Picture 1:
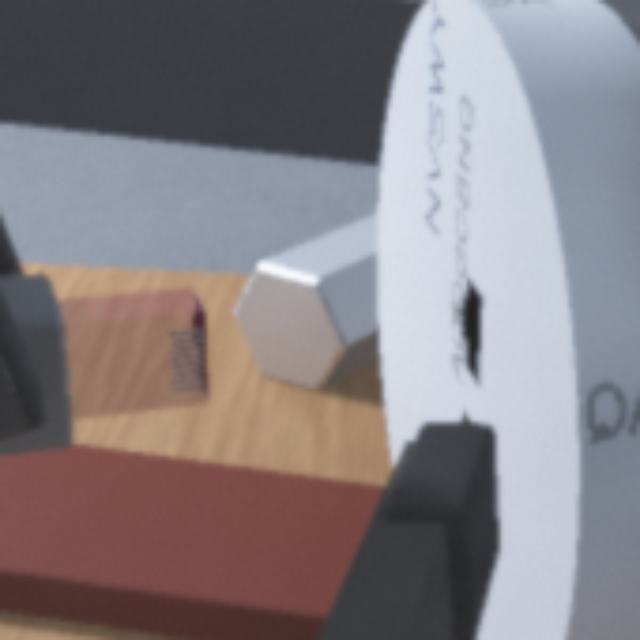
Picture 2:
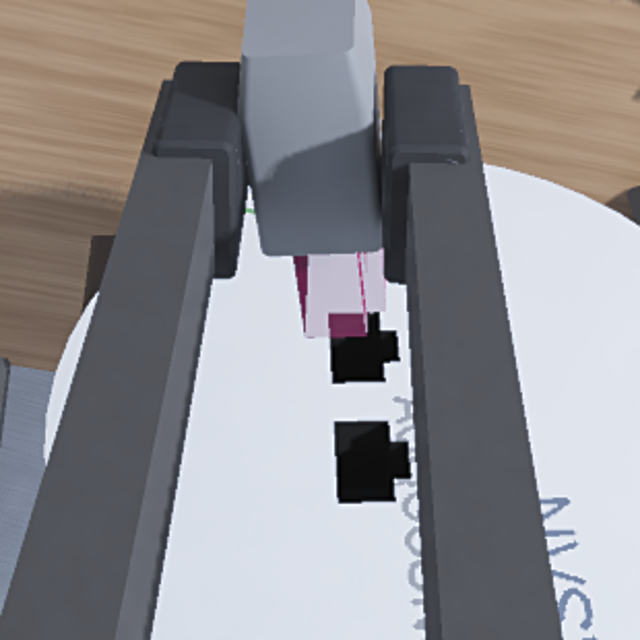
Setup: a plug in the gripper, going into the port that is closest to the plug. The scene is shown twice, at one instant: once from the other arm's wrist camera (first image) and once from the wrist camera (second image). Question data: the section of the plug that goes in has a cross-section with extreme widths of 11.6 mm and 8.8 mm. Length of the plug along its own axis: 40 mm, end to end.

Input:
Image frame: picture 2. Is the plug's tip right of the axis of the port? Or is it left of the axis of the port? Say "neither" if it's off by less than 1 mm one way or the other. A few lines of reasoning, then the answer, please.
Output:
Leading end at (336, 297), port at (363, 460)
Gap along the axis ≈ 33.1 mm
Pushed straight in, it lands at (334, 476)
Its miss has a component of 29.1 px left
Scale that way ≈ 7.95 px/mm
Offset = 29.1 / 7.95 = 3.7 mm
Answer: left

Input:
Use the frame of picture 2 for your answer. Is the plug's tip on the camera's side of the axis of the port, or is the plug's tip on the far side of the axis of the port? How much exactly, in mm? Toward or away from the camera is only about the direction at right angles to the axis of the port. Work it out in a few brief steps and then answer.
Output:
Picture 2: leading end at (336, 297), port at (363, 460)
Picture 1: leading end at (201, 345), port at (473, 331)
Let g be the gap along the axis, d the offset away from picture 2's camera, and s the offset to the right in picture 2
s ≈ -3.7 mm
In picture 2 it looks 17.1 mm out along the axis: 0.58 g + 0.82 d + 0.01 s = 17.1
In picture 1 it looks 30.9 mm out along the axis: 0.97 g + 0.12 d + 0.23 s = 30.9
Solving: g = 33.0 mm, d = -2.5 mm
Answer: 2.5 mm to the camera's side

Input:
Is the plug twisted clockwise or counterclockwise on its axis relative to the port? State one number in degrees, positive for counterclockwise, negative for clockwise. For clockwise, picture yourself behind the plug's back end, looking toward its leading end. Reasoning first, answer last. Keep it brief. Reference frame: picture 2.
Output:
Across its leading end, its midline runs from (297, 299) to (376, 296)
Matched to the port, that would run from (297, 300) to (376, 294)
So it's rolled about 3° clockwise
Answer: -3
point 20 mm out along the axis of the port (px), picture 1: (312, 342)
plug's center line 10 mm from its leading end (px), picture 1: (109, 355)
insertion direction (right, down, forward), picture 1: [0.93, -0.09, 0.36]
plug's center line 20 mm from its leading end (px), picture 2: (319, 165)
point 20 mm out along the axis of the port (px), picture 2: (367, 358)
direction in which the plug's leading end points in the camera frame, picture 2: [0.10, 0.78, 0.62]
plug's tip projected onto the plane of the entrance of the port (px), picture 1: (482, 327)

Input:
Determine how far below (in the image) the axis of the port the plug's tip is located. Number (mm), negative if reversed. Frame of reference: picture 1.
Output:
-0.5

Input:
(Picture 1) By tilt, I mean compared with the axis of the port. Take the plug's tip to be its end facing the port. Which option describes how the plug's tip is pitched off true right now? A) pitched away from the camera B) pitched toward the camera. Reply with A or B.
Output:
A

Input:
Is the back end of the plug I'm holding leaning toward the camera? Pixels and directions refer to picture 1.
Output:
Yes.
